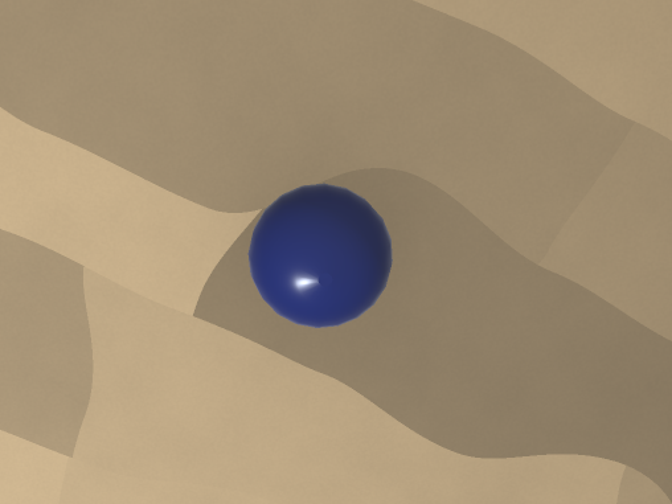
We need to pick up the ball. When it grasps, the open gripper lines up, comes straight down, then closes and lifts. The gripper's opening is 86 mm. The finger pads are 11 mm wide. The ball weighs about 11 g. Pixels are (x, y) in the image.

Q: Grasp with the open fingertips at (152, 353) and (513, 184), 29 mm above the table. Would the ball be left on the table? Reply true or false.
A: true
